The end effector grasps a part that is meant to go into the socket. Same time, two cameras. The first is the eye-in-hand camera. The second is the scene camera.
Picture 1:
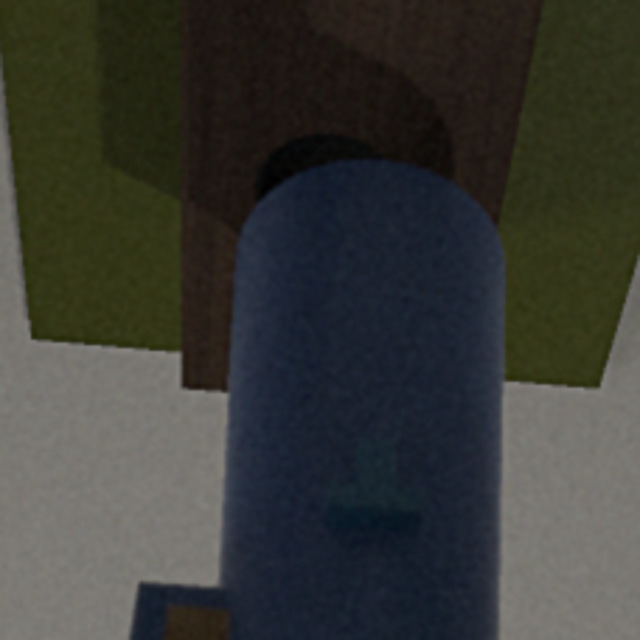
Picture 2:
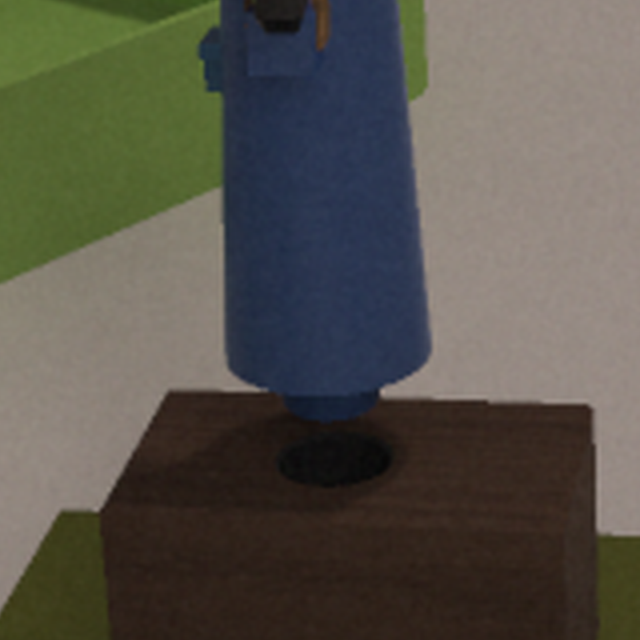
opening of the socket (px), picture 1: (327,195)
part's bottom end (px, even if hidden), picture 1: (372,226)
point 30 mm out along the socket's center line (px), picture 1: (309,452)
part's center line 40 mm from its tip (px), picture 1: (358,619)
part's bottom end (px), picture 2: (331,399)
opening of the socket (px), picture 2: (334,458)
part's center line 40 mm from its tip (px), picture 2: (310,36)
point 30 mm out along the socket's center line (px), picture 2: (318,189)
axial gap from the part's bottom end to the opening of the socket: 0.0048 m
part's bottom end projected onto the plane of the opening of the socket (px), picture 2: (334,440)
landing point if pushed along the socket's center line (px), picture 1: (373,191)

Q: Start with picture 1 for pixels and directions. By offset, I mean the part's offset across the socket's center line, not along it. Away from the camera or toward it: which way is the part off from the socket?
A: toward

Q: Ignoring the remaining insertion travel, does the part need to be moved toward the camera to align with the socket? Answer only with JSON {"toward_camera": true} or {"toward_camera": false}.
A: {"toward_camera": false}
